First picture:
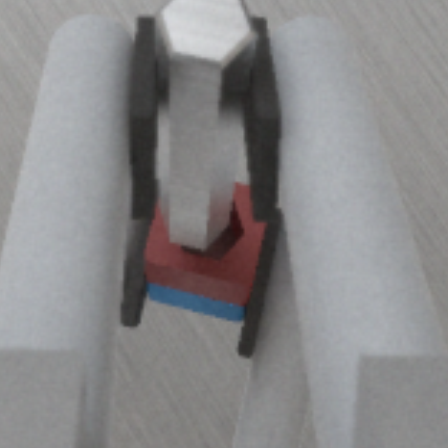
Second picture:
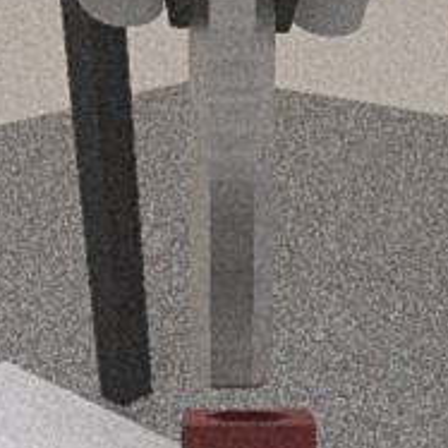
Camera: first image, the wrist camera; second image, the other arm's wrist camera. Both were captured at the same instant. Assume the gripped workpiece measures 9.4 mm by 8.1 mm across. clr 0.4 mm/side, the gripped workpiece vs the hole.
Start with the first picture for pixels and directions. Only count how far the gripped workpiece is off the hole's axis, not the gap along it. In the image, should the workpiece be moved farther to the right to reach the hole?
Yes

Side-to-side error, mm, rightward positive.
-2.0 mm

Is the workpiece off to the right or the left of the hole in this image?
The left
